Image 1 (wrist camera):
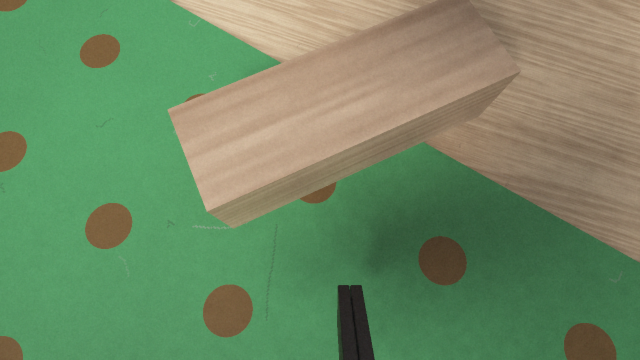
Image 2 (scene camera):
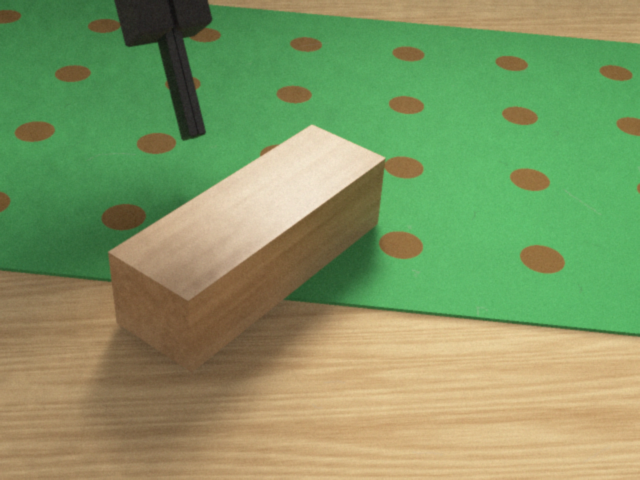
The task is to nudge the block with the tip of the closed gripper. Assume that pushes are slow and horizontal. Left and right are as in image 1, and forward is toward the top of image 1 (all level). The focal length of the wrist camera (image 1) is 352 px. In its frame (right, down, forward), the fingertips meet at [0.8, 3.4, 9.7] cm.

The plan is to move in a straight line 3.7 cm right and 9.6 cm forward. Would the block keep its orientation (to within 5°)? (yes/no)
no
